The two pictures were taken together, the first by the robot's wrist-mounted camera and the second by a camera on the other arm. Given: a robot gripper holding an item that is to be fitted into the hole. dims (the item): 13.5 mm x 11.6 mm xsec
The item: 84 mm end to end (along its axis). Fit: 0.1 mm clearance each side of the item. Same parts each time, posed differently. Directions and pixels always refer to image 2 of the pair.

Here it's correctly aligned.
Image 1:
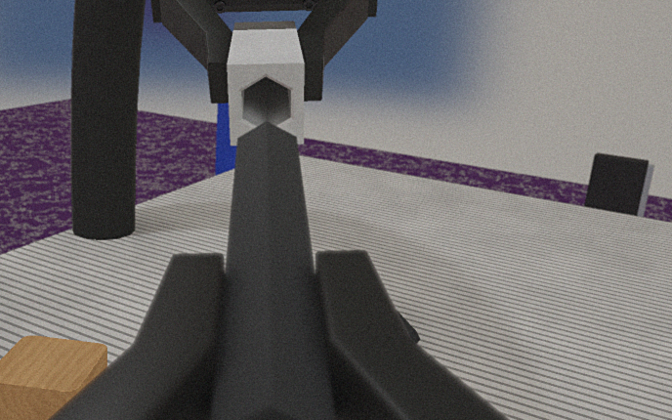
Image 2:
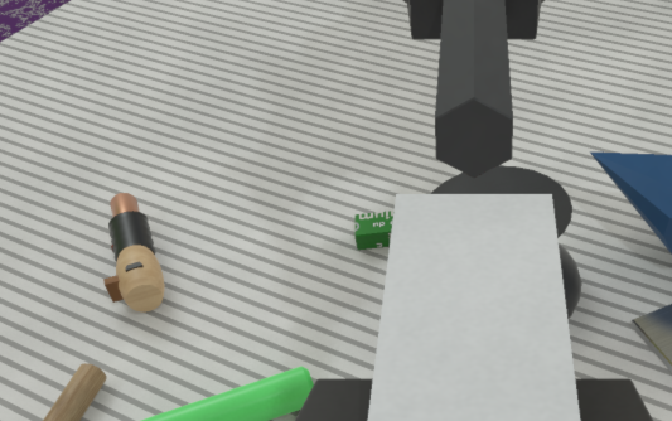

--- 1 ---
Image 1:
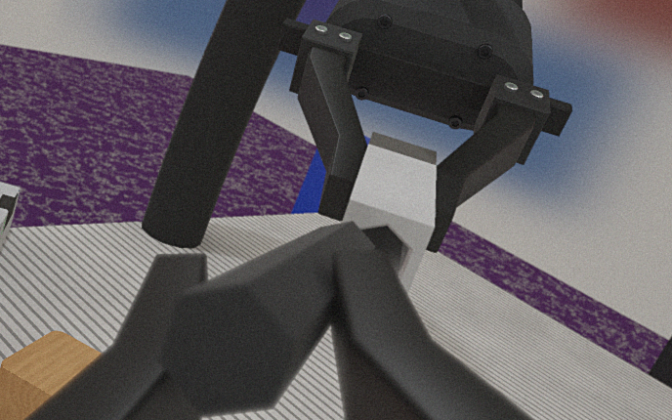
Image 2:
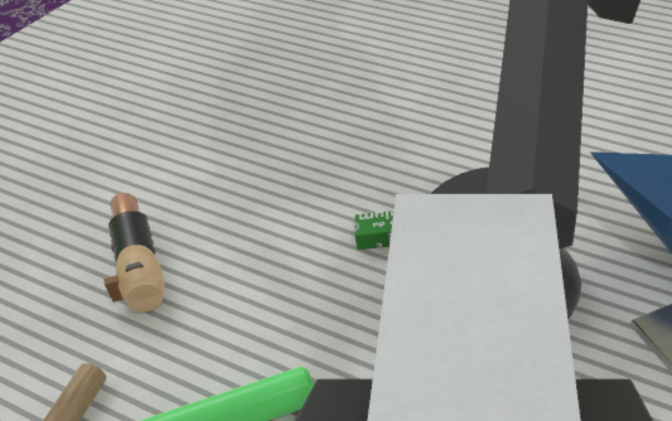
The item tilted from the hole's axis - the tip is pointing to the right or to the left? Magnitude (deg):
left, 7°

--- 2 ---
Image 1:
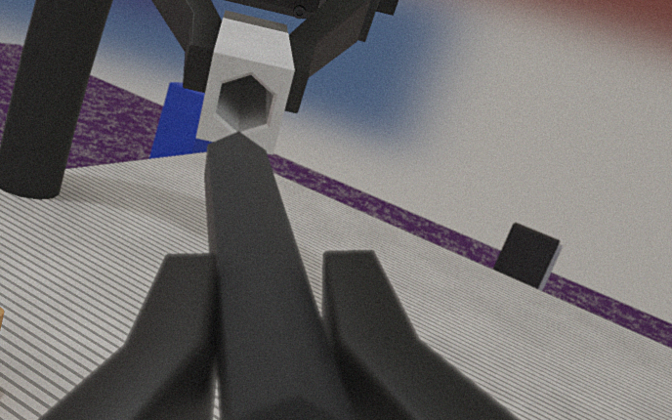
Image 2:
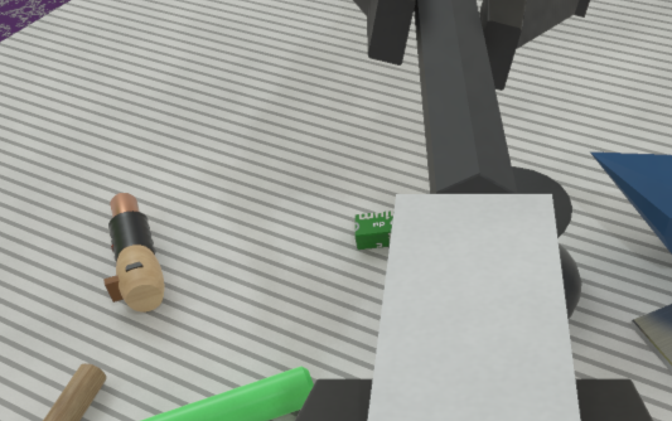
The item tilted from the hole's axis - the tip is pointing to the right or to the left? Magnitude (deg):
right, 5°

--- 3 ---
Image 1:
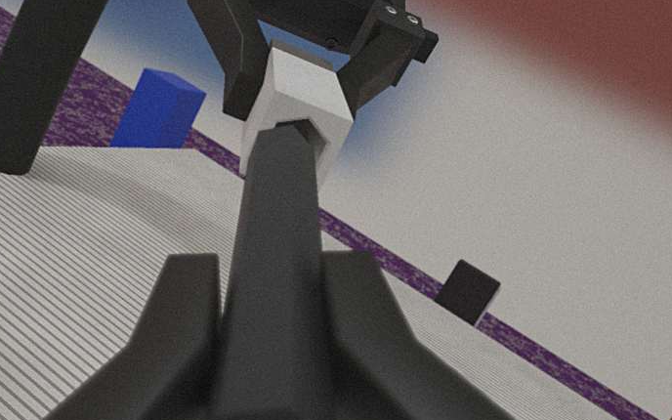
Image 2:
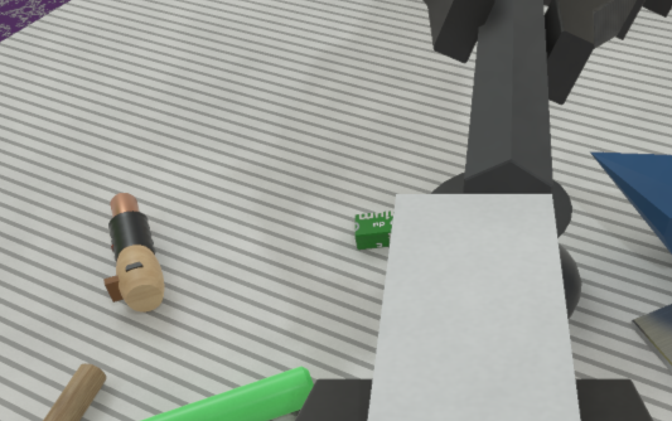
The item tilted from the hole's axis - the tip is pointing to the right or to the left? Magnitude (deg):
left, 2°
